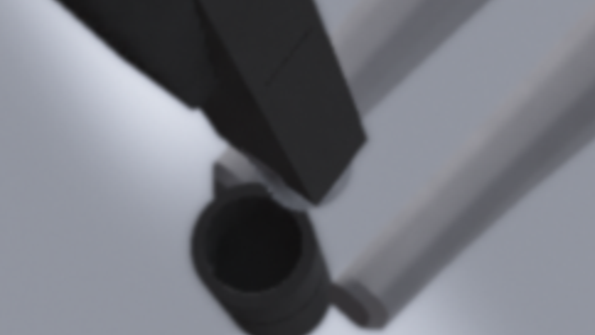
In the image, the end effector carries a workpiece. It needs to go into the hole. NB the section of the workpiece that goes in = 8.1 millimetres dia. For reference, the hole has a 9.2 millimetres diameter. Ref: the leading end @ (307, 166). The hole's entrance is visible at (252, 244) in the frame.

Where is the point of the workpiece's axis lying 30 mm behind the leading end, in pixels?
(239, 37)
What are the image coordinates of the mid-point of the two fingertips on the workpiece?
(218, 17)
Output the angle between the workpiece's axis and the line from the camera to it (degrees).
19°
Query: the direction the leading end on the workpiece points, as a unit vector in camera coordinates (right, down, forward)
[0.09, 0.31, 0.95]
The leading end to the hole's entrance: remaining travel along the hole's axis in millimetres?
Can't tell exactly when looking along the axis: about 9 to 24 mm. A look from the side would help.
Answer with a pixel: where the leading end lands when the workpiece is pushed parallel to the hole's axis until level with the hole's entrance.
(317, 199)
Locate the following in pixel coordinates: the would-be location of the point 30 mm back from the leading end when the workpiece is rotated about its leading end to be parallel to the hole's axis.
(273, 54)
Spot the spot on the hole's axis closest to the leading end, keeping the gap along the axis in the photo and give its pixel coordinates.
(236, 215)
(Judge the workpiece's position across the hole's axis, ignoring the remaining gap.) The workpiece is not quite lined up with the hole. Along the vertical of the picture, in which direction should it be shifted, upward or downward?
Downward
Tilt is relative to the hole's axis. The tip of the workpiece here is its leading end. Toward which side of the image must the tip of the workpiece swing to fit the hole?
Left
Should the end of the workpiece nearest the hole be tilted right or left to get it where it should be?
left
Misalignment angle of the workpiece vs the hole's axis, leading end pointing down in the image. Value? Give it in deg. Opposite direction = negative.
2
